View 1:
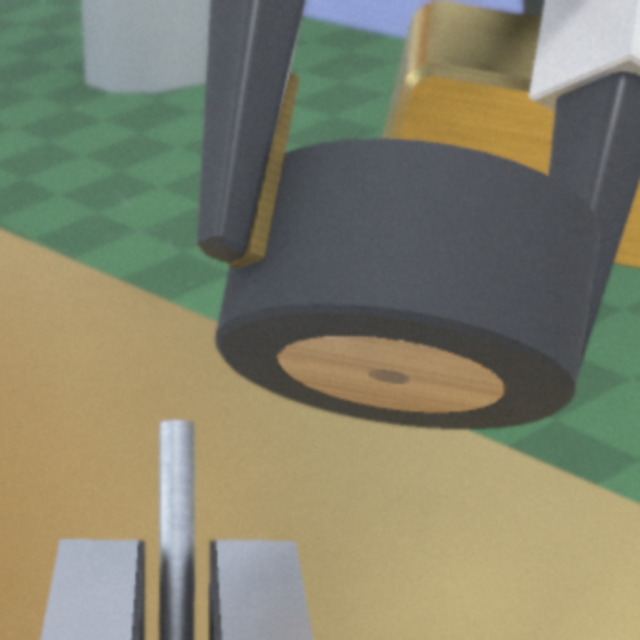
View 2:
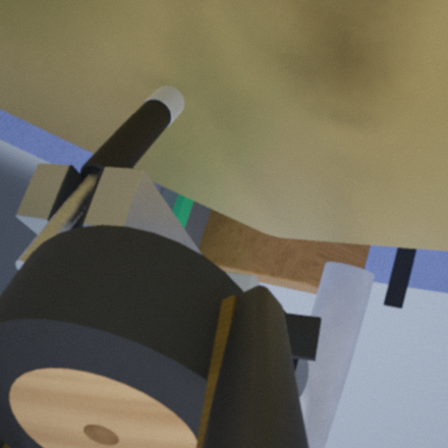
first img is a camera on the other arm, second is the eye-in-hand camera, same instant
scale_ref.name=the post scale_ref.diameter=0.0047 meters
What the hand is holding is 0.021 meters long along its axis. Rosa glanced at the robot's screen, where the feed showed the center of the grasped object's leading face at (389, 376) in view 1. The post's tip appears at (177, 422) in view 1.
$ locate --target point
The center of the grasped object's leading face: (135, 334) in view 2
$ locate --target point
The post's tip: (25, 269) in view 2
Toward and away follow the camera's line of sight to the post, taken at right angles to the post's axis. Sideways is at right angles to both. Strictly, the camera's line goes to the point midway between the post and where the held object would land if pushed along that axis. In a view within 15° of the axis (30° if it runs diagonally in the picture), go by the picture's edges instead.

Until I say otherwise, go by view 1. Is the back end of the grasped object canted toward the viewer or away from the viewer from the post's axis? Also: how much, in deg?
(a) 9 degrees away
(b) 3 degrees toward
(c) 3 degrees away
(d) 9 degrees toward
a
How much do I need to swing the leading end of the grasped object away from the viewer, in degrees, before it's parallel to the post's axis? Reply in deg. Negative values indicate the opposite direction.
9
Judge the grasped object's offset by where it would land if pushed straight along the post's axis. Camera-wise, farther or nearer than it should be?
Nearer
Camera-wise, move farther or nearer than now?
Farther
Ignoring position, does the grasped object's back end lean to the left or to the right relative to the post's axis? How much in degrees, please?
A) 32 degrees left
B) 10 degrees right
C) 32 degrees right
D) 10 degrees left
B
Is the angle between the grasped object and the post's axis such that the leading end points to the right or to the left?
Left
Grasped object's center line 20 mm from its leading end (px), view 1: (415, 228)
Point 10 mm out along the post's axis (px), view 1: (178, 346)
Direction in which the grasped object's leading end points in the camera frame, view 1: [-0.20, 0.97, -0.16]
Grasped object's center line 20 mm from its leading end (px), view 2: (102, 429)
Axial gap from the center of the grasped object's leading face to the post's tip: 5.3 mm
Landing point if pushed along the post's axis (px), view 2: (147, 311)
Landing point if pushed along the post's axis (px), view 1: (389, 418)
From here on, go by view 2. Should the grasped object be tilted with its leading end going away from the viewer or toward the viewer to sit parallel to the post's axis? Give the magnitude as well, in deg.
Toward, 14 degrees
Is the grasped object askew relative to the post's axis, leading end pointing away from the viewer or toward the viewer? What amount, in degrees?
Away, 14 degrees
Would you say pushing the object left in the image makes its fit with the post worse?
No
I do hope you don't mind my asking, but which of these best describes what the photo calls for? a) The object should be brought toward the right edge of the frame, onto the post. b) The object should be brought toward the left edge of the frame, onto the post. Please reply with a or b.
b
